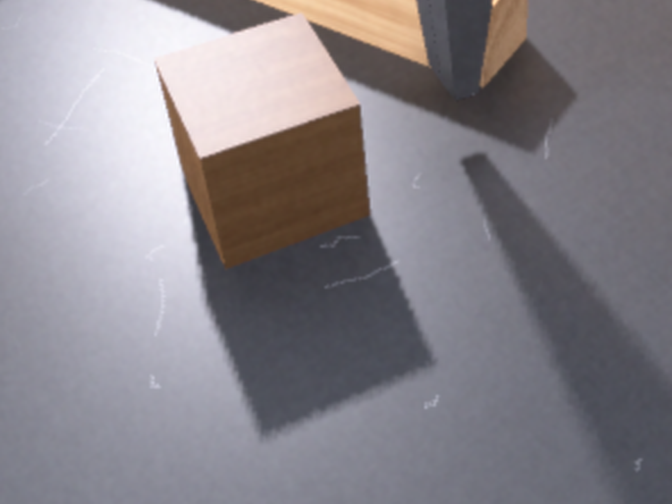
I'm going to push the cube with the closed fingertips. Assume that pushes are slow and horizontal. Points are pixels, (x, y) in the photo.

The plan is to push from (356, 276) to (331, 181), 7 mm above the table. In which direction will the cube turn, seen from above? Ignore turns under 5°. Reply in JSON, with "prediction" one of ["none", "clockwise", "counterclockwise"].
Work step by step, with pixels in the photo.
In the photo, it goes mostly up.
The center of mass is at (264, 138). Projected to the push's height, it's at (270, 169).
The push's line passes right of the center of mass.
Pushing up, right of the center of mass, turns it counterclockwise.
Answer: {"prediction": "counterclockwise"}
